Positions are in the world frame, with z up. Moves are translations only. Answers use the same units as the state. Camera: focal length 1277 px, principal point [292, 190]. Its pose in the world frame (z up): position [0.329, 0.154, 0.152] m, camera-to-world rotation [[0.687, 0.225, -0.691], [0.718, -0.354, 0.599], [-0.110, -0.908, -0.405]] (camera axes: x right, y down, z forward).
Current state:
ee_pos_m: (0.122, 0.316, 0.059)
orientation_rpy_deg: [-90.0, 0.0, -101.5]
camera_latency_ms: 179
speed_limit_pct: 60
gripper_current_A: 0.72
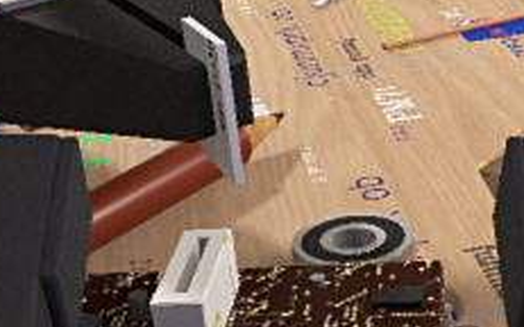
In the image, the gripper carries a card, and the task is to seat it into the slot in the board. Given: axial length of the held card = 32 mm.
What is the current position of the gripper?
(0.122, 0.316, 0.059)

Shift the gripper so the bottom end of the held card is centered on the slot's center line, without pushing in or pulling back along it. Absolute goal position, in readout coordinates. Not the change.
(0.139, 0.292, 0.059)

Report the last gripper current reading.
0.72 A

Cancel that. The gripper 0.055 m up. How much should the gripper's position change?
(0.000, 0.000, 0.055)
